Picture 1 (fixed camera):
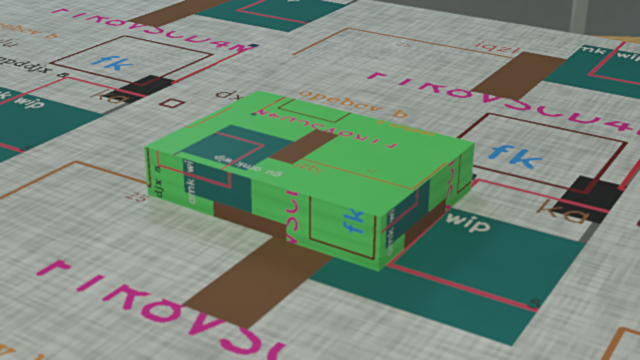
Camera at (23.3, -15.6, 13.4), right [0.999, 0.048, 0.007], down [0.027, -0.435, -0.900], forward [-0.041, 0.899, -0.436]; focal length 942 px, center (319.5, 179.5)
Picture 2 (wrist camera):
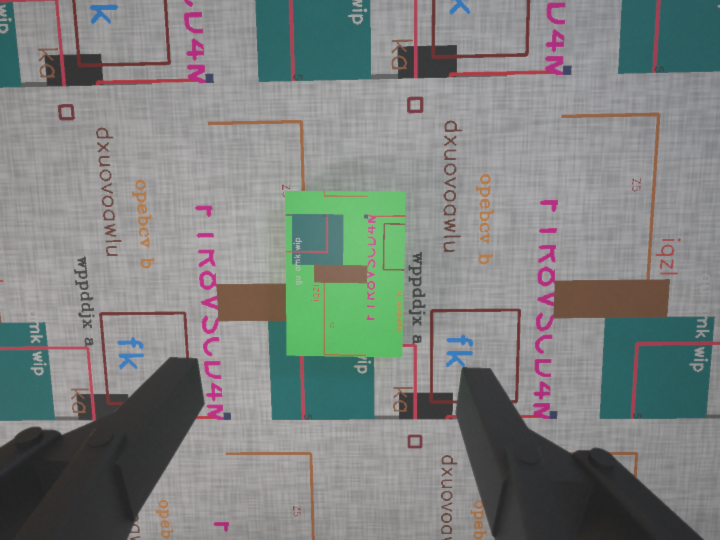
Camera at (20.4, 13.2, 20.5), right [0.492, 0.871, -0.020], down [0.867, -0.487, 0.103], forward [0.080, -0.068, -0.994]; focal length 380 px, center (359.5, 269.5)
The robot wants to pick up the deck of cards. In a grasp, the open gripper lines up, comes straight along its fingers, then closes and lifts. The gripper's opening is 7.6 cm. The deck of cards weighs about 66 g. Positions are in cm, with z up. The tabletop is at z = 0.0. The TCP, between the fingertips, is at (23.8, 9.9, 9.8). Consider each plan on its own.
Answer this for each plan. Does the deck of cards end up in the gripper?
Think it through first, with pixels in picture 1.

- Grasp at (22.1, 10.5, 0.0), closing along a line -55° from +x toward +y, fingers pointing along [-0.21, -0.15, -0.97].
Open fingertips: (260, 158) and (393, 254)
Their height above the table: 0.0 cm
Way in: a finger hits the deck of cards at (281, 98).
Answer: No.

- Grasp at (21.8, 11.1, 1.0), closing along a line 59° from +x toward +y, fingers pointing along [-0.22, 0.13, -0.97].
Open fingertips: (235, 210) and (374, 125)
Their height above the table: 1.0 cm
Way in: clear.
The fingers overlap it by 0.9 cm from their tips.
Width at the pads: 5.8 cm
Once gripped, the pads press on it head-on.
Weight: about 66 g
Center of mass: (310, 168)
The pads can hold that.
Answer: Yes.

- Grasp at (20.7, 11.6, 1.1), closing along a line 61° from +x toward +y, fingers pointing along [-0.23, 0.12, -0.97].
Open fingertips: (202, 199) and (337, 115)
Their height above the table: 1.1 cm
Way in: clear.
The fingers overlap it by 0.8 cm from their tips.
Width at the pads: 5.8 cm
Once gripped, the pads press on it head-on.
Weight: about 66 g
Center of mass: (310, 168)
The pads can hold that.
Answer: Yes.

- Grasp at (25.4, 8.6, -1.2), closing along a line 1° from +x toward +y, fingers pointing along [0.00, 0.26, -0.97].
Open fingertips: (301, 265) and (557, 272)
Their height above the table: -1.2 cm
Way in: a finger hits the deck of cards at (299, 194).
Answer: No.
